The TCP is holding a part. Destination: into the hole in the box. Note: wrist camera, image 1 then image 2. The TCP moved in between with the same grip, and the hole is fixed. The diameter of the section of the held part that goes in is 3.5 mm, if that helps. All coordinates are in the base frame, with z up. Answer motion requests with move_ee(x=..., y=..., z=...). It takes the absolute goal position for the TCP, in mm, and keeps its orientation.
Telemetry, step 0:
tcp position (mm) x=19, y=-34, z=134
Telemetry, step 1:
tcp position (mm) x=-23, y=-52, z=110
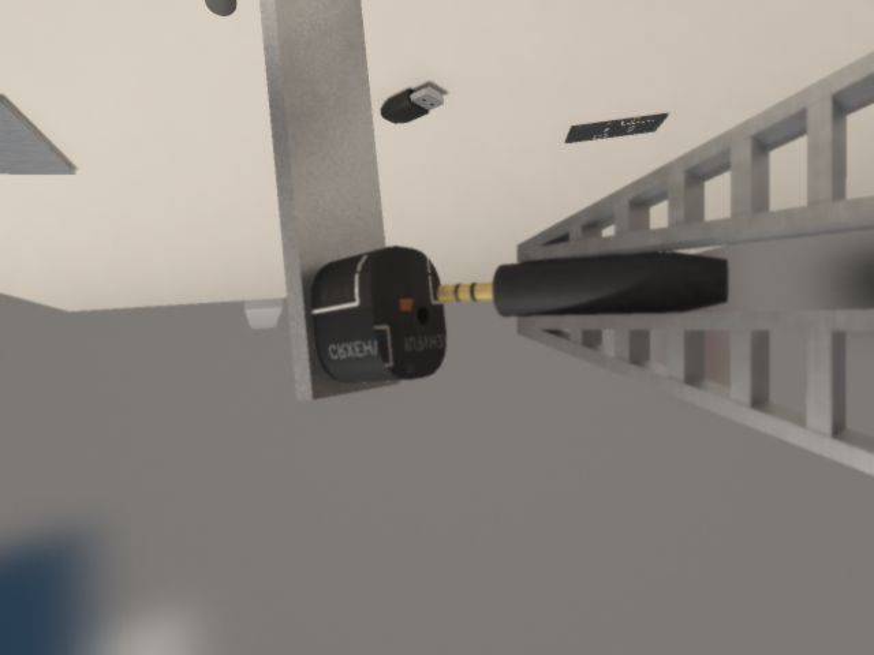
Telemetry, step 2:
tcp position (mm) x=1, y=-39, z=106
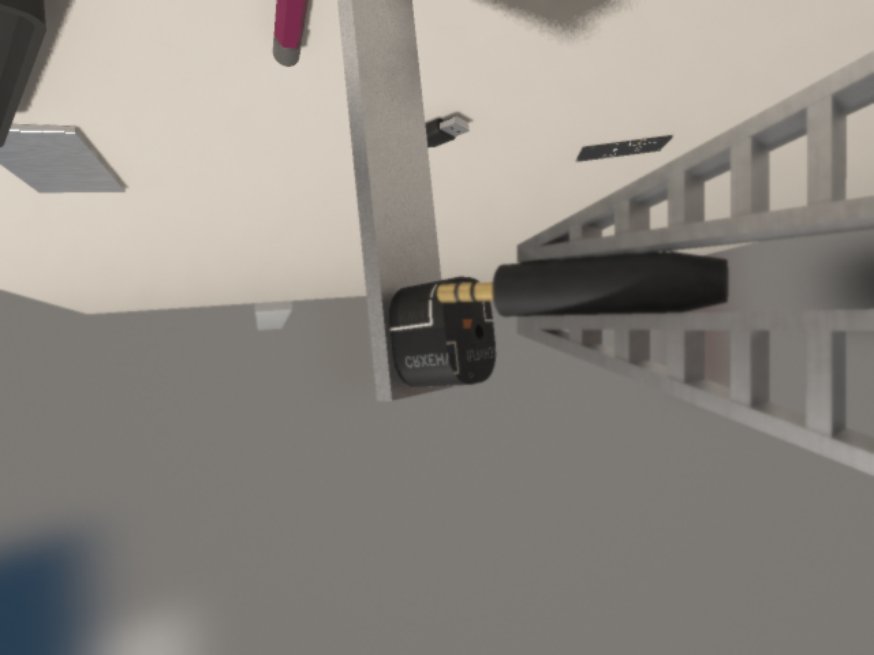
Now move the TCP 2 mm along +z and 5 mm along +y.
move_ee(x=1, y=-34, z=108)
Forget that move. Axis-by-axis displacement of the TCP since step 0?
x=-18, y=-5, z=-28
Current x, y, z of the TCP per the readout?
x=1, y=-39, z=106
